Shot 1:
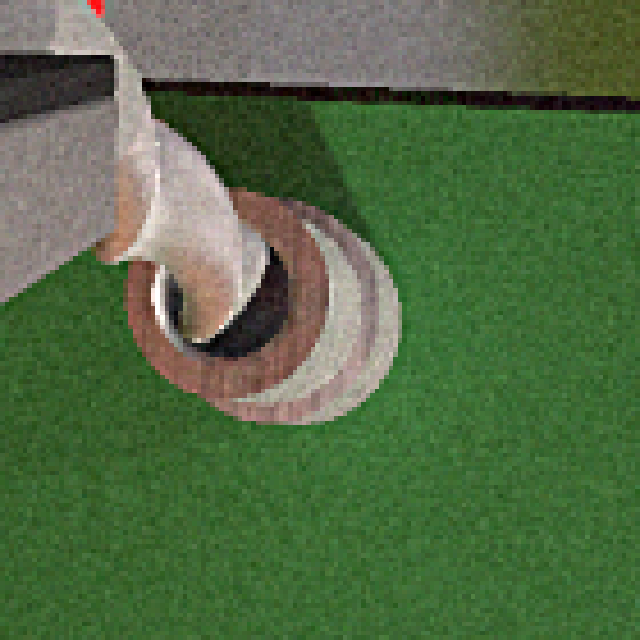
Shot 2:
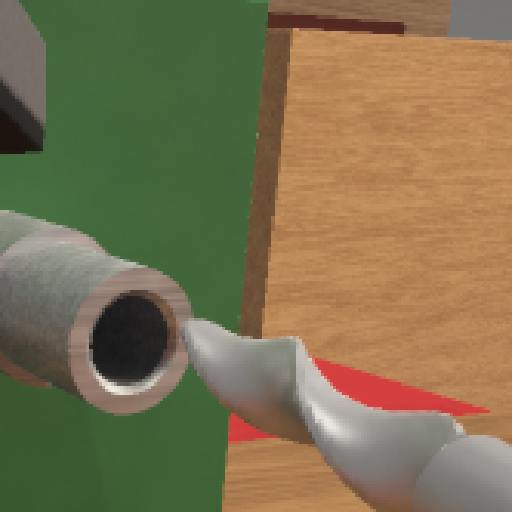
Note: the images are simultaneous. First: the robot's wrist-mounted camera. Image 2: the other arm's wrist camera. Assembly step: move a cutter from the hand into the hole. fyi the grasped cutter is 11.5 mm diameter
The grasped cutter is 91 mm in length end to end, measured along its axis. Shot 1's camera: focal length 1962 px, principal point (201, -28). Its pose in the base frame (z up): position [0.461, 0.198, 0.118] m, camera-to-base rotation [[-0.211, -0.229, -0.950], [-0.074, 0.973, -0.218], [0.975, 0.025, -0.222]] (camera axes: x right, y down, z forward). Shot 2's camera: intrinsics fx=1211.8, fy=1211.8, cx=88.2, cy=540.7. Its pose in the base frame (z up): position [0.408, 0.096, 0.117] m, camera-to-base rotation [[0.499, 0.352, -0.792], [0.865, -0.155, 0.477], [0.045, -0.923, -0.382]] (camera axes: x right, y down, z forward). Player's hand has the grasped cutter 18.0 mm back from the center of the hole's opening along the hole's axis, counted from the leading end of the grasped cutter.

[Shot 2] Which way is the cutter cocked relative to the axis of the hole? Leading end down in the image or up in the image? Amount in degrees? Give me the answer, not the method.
up, 5 degrees

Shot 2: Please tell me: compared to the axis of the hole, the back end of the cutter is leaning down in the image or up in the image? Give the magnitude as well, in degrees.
down, 5 degrees

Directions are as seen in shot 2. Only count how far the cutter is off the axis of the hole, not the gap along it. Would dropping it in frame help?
Yes

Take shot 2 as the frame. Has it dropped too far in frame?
No

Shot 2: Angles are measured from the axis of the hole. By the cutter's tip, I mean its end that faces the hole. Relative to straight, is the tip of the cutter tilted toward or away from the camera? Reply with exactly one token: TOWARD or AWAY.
AWAY
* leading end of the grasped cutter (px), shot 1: (223, 288)
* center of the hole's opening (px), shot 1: (226, 292)
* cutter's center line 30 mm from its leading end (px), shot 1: (140, 196)
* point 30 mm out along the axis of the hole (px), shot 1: (156, 266)
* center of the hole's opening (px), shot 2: (133, 342)
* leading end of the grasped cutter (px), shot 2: (214, 346)
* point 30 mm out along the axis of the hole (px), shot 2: (265, 398)
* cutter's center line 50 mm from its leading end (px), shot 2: (455, 489)
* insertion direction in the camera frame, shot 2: [-0.50, -0.35, 0.79]
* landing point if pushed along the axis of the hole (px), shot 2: (139, 317)
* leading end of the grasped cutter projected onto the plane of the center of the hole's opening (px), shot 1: (260, 302)
